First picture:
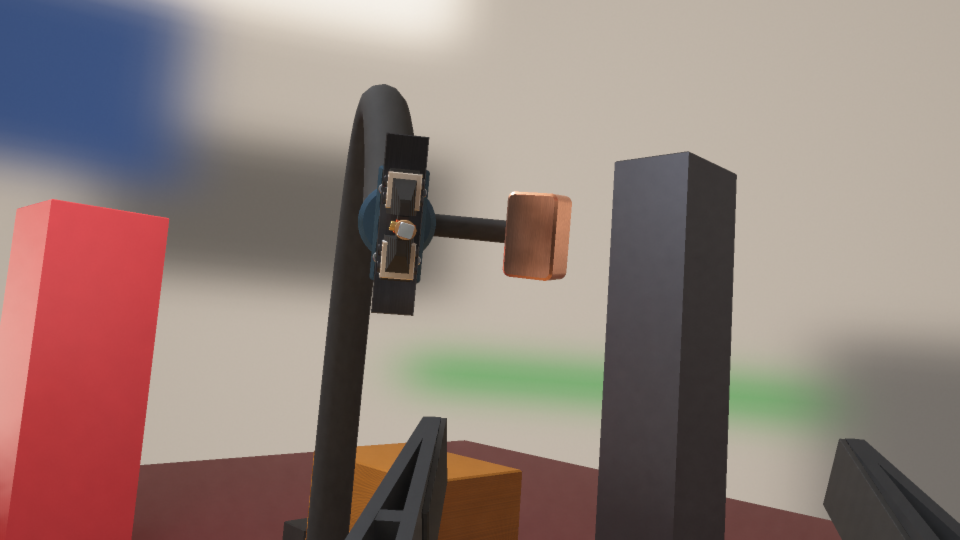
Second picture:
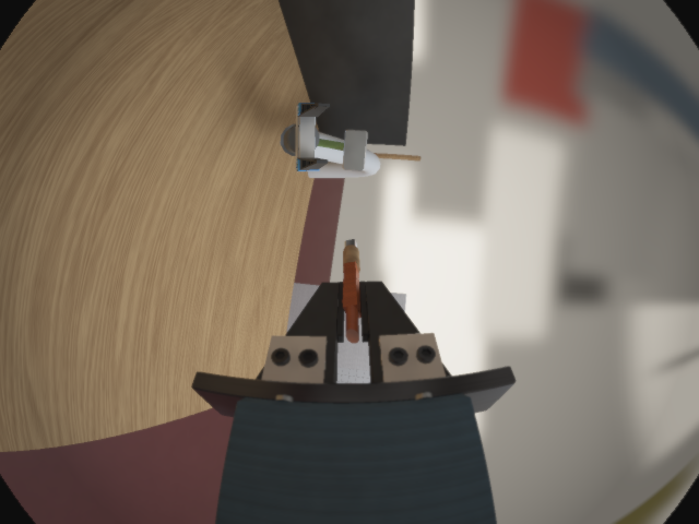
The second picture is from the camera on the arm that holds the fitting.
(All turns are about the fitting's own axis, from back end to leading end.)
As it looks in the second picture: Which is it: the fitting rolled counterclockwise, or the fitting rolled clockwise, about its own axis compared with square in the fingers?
counterclockwise
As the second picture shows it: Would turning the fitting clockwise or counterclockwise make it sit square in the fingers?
clockwise
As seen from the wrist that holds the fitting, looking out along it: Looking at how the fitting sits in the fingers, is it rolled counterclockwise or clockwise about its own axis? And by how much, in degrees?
12° counterclockwise
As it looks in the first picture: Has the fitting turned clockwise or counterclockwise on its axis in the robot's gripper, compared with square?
clockwise
